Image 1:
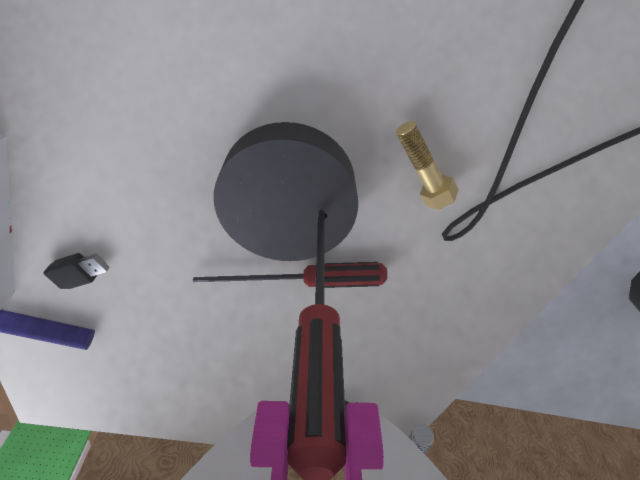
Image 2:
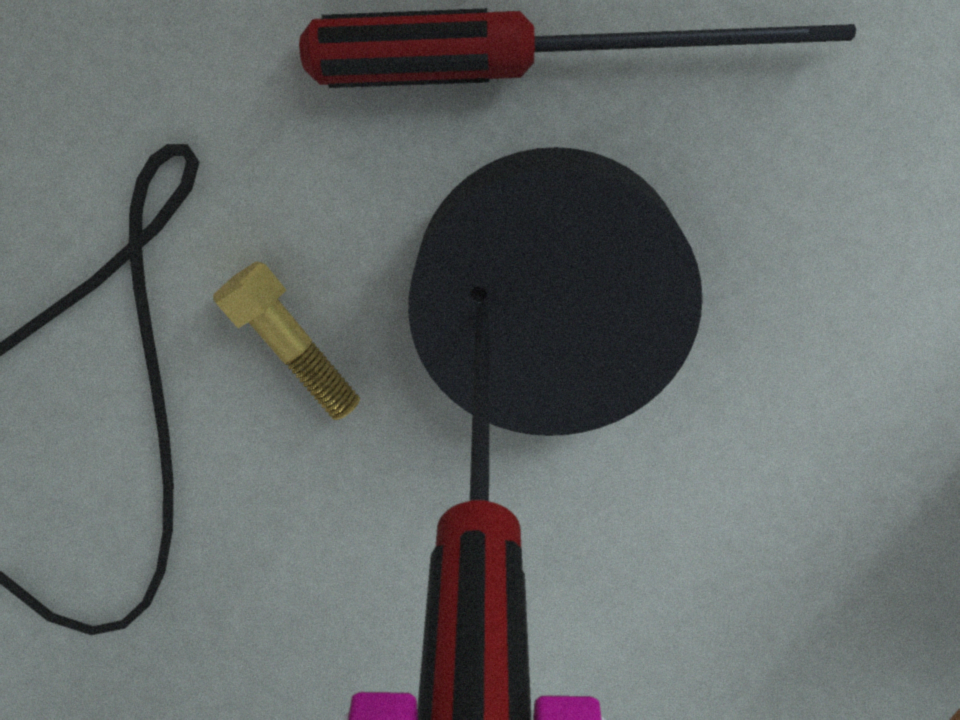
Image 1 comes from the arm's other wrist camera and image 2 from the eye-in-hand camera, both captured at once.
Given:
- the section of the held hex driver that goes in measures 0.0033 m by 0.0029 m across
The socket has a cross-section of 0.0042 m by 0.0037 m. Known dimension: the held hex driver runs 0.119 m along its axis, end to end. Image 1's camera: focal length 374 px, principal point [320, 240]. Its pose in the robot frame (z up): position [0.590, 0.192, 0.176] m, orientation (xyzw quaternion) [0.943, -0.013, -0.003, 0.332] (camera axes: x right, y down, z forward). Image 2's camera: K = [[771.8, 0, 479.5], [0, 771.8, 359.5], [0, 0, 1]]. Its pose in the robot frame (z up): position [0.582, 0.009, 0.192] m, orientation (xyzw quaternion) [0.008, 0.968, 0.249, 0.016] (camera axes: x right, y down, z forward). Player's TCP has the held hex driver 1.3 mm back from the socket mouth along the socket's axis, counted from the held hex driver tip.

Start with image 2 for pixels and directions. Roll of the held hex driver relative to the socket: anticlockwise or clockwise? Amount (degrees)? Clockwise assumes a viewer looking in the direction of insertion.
Clockwise, 16 degrees
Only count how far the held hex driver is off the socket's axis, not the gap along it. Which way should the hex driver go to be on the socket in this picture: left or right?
left
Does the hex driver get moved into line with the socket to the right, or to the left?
left
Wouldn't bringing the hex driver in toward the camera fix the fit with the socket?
Yes
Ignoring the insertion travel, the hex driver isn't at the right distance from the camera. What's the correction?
Bring it closer to the camera.
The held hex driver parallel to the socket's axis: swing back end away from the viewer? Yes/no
No
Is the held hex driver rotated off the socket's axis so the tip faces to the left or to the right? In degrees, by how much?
Left, 1 degree
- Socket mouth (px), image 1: [323, 216]
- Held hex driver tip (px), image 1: [321, 212]
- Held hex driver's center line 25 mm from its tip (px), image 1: [320, 240]
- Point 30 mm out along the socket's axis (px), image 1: [324, 255]
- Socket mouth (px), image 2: [478, 294]
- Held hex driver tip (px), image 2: [482, 309]
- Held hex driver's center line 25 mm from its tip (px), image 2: [481, 368]
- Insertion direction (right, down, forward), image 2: [0.03, -0.48, 0.88]
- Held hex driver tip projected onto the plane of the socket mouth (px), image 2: [482, 306]
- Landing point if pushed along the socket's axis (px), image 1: [321, 210]
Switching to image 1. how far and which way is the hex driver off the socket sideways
1.0 mm left
